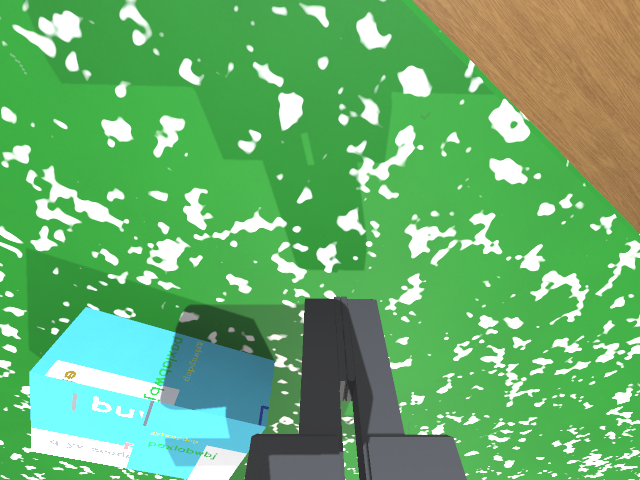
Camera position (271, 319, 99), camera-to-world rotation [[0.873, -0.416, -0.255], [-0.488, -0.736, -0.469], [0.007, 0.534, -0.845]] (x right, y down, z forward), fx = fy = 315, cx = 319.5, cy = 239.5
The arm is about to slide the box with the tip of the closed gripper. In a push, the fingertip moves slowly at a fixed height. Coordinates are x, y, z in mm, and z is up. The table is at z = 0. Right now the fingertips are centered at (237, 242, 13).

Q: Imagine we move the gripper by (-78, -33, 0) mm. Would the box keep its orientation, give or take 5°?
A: No

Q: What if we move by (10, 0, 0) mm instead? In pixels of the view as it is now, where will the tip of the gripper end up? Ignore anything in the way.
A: (362, 297)

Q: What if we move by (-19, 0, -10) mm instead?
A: (298, 305)
